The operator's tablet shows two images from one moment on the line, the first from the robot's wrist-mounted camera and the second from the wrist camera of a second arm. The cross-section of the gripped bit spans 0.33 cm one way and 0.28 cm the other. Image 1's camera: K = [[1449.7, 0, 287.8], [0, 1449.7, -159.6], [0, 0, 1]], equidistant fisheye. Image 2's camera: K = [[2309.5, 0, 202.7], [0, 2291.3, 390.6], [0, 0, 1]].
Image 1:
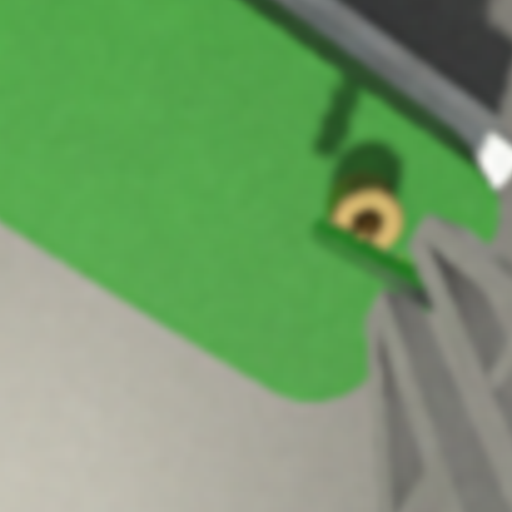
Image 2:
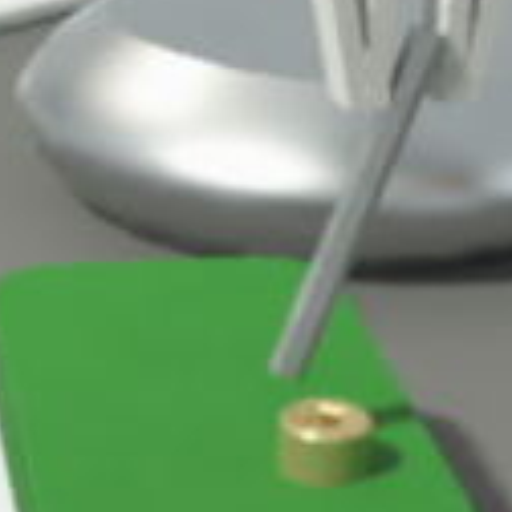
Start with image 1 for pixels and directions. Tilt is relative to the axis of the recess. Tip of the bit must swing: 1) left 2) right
2
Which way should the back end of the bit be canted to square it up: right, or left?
It should be canted left.
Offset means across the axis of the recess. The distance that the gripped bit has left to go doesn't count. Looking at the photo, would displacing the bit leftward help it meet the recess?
No
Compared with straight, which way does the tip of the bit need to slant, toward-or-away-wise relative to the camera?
Toward the camera
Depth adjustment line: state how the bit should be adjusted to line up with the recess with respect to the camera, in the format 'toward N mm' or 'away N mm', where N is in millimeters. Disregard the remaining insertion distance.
away 2.3 mm
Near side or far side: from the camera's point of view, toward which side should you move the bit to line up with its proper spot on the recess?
Far side
